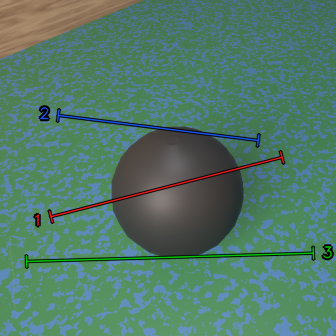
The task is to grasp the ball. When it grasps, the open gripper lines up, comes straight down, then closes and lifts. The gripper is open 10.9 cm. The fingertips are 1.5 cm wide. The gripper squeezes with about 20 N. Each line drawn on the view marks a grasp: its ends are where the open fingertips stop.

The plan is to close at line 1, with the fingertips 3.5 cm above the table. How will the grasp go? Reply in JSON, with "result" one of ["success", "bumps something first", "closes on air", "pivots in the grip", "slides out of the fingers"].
{"result": "success"}
